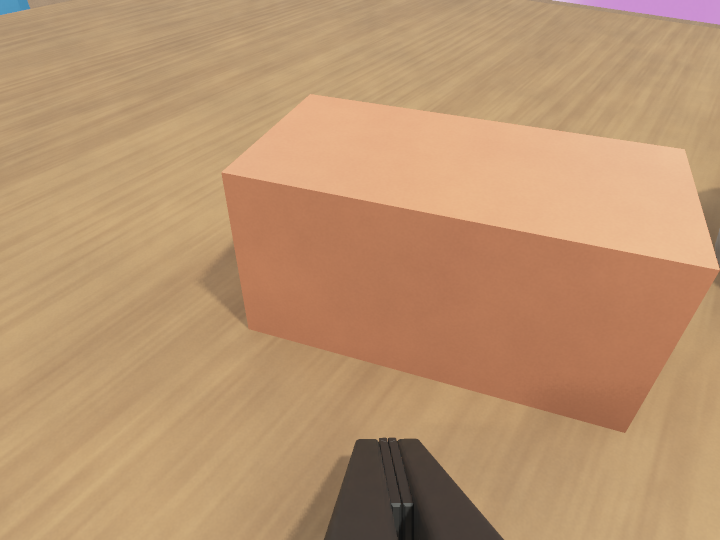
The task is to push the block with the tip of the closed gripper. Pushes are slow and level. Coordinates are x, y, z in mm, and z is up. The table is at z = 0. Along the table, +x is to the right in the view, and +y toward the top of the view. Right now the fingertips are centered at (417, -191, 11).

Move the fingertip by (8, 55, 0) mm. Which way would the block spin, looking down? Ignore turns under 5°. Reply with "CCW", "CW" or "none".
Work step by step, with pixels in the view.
The push goes from (387, 454) to (403, 309).
In the view, it goes mostly up.
The center of mass is at (451, 245). Projected to the push's height, it's at (444, 290).
The push's line passes left of the center of mass.
Pushing up, left of the center of mass, turns it clockwise.
Answer: CW

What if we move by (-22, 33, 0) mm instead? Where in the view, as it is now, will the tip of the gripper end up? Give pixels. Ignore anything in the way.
(313, 358)

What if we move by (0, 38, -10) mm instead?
(381, 367)
